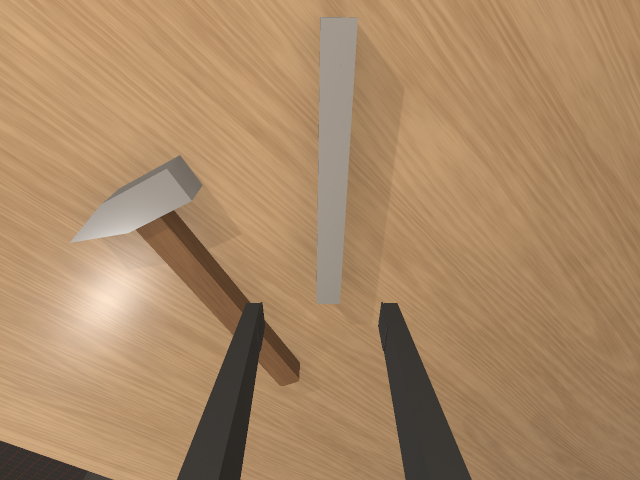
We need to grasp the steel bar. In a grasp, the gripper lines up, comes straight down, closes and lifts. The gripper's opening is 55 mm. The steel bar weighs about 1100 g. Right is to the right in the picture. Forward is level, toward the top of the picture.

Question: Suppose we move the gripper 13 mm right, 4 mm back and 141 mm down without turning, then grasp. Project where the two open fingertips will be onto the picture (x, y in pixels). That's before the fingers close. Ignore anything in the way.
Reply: (302, 193) and (369, 193)

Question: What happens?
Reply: It's held firmly, and lifts cleanly.

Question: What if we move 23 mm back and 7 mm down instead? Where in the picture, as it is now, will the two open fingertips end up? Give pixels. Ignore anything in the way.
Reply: (269, 336) and (373, 336)

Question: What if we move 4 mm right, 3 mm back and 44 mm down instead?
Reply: (280, 263) and (374, 263)
